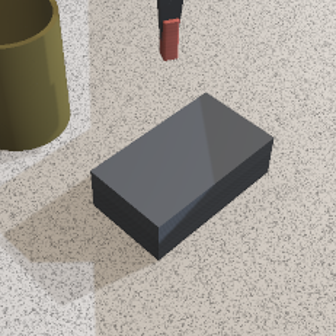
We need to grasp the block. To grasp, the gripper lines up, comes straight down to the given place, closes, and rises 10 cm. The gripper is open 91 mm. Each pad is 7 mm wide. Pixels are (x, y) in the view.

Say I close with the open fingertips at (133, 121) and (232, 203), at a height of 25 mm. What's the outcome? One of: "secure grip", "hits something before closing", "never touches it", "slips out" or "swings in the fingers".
secure grip
